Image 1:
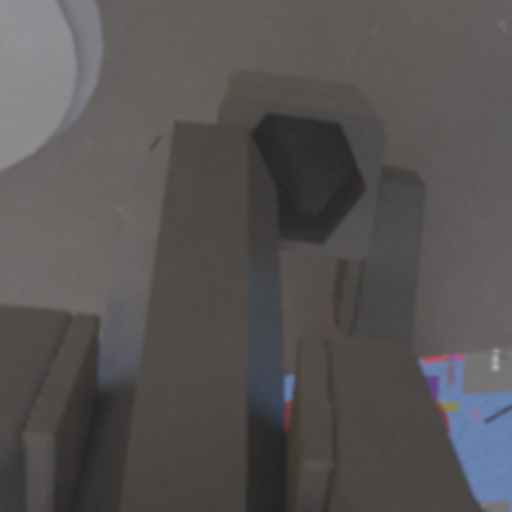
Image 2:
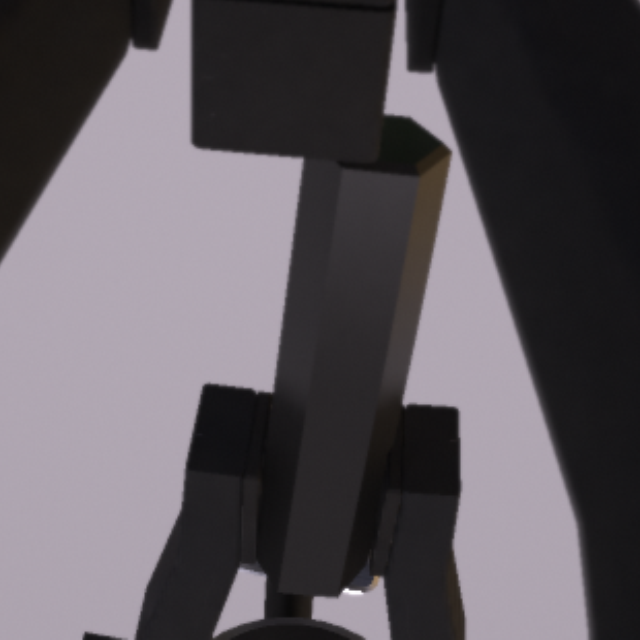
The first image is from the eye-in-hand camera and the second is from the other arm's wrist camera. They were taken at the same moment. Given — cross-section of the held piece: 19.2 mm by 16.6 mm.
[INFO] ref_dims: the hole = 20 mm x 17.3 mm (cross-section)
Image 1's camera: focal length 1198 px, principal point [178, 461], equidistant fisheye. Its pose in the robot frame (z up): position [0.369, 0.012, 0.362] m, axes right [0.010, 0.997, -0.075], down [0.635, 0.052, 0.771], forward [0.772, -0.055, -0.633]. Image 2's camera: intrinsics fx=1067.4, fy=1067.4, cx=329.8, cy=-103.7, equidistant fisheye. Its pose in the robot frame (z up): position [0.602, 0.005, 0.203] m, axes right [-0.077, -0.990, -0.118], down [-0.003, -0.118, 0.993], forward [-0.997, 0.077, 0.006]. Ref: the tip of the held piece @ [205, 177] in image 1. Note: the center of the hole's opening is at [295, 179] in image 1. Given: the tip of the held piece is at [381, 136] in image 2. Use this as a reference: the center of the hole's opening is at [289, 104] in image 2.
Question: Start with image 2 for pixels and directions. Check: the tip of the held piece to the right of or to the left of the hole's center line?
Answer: right

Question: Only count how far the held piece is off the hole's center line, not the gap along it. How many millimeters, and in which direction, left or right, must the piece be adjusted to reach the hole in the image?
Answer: 12 mm, left

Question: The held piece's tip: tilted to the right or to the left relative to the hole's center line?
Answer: right

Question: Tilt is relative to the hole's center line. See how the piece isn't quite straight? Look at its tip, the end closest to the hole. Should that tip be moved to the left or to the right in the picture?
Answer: Left

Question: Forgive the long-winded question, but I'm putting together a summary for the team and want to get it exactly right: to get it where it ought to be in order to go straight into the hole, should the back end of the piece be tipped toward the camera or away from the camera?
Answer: Away

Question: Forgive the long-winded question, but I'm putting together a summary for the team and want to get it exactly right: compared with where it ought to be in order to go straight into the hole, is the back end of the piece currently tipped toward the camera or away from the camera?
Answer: Toward

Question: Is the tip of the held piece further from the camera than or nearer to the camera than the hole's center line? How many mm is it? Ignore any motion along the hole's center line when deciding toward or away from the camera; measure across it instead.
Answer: 0 mm

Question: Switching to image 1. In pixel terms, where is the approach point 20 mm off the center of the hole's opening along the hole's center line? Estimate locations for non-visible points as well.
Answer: [299, 206]

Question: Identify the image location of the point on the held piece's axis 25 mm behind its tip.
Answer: [198, 267]

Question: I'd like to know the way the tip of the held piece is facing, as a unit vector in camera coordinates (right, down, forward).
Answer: [0.05, -0.62, 0.78]

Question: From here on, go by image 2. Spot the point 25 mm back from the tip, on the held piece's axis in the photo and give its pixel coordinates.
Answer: [355, 294]

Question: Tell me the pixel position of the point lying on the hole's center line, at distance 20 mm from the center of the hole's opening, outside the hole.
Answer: [282, 214]

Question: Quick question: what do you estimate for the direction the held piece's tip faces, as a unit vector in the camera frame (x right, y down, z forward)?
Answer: [0.12, -0.97, -0.22]

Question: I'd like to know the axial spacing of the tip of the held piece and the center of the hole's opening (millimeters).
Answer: 3 mm

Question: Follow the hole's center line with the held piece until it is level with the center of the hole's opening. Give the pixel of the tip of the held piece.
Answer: [383, 115]

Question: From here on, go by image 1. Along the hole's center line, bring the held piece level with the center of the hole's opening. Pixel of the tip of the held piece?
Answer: [206, 173]
